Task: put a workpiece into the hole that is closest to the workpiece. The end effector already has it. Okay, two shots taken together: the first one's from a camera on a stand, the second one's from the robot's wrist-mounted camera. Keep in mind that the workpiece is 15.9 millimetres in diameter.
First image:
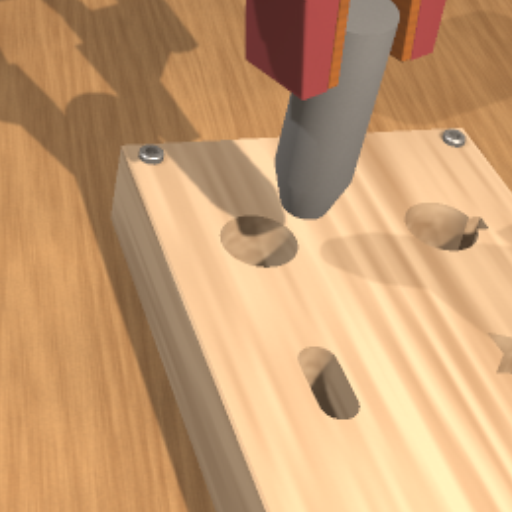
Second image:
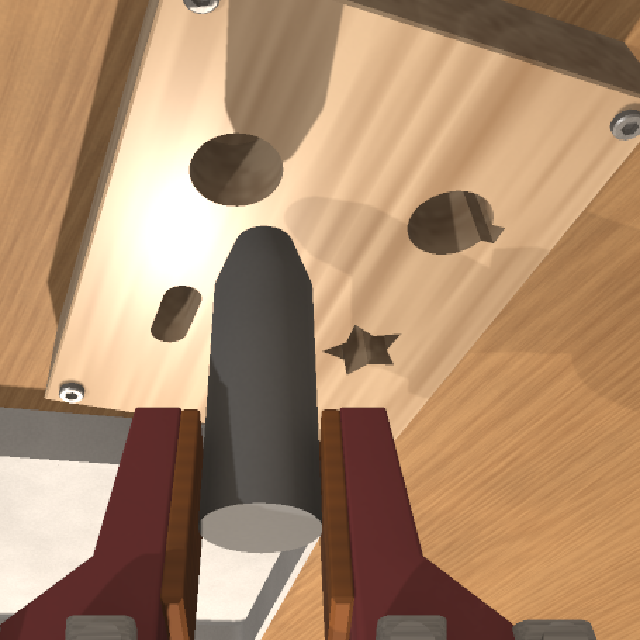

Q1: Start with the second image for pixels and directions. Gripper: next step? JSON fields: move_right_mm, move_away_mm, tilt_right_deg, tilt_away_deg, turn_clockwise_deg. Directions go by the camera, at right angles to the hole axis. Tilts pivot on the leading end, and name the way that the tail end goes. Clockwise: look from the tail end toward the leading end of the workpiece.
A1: {"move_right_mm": -4.1, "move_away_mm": -6.0, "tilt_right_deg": 3, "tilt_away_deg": -4, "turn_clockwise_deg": 0}

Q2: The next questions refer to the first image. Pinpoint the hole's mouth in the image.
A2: x=259, y=240

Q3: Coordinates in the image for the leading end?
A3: x=304, y=202

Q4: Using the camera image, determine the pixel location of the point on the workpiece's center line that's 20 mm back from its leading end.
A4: x=324, y=127

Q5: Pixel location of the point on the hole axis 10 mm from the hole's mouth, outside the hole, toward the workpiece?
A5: x=267, y=203

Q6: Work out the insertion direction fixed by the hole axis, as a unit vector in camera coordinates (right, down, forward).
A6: [-0.16, 0.83, 0.53]

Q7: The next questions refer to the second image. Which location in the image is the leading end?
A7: x=264, y=245

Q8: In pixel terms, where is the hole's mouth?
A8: x=236, y=171

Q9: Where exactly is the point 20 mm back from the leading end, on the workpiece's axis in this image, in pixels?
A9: x=262, y=343

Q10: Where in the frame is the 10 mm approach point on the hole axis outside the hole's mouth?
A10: x=237, y=208

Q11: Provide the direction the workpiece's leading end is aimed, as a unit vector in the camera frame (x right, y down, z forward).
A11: [0.00, -0.73, 0.69]

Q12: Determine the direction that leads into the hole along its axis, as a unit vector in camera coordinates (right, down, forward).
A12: [-0.06, -0.67, 0.74]

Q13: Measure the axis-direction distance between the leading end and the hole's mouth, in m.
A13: 0.0131

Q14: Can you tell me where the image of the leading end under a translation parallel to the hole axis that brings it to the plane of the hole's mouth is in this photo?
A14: x=260, y=195

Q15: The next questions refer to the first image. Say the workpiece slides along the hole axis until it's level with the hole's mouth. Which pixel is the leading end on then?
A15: x=292, y=251

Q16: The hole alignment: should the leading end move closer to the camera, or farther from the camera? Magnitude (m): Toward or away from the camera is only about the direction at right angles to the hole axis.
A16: 0.0008 m farther
